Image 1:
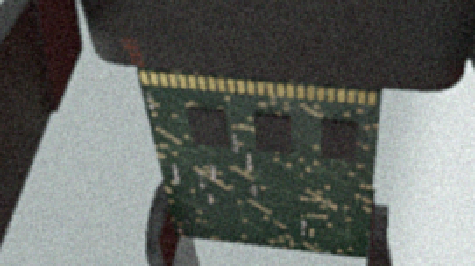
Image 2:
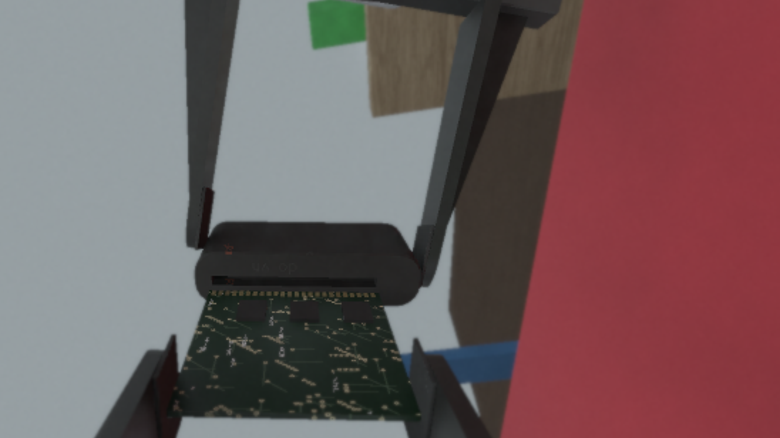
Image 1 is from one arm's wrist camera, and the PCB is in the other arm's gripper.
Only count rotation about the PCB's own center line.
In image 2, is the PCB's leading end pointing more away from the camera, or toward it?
Away
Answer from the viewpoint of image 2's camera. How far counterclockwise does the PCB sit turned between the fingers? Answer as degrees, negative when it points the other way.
0
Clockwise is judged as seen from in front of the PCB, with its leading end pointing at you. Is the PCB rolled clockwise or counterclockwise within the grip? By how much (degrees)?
0 degrees
